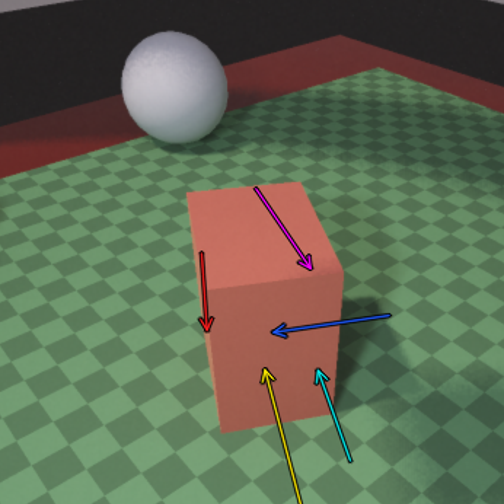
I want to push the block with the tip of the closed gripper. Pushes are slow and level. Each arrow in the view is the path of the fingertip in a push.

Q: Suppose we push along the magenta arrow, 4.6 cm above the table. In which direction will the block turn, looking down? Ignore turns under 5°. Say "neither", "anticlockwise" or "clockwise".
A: clockwise
